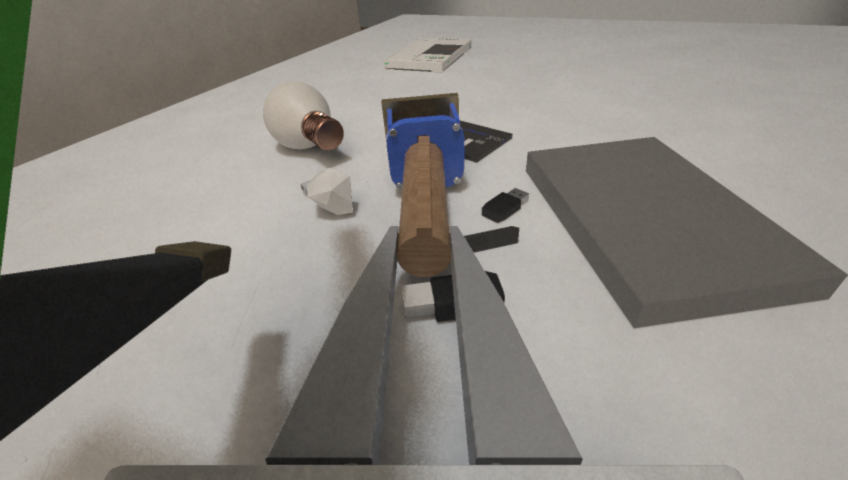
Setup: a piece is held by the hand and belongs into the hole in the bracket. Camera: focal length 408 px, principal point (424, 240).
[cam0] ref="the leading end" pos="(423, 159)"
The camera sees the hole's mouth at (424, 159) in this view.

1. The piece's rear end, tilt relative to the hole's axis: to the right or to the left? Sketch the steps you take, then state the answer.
Leading end at (423, 159)
50 mm back along its center line: (423, 199)
If it were straight, that would be at (430, 199)
The difference has a component of 6.5 px to the left
At about 1.71 px/mm, that's 6.5 / 1.71 = 3.8 mm
Its rear end leans asin(3.8 / 50) = 4° that way, so its leading end points to the right
Final answer: Left
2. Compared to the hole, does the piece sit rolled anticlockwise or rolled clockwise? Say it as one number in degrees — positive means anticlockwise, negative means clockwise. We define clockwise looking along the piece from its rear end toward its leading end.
-4
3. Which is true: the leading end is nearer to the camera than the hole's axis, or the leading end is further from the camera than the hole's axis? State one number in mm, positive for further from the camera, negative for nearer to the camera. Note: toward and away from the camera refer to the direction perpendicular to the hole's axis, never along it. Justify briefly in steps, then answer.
Leading end at (423, 159), hole at (424, 159)
Gap along the axis ≈ 1.2 mm
Pushed straight in, it lands at (423, 159)
Its miss has a component of 0.2 px nearer to the camera
Scale that way ≈ 1.33 px/mm
Offset = 0.2 / 1.33 = 0.2 mm
Final answer: -0.2
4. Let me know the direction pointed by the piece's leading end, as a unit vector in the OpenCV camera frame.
[0.00, -0.62, 0.79]
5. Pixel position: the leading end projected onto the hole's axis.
(424, 160)
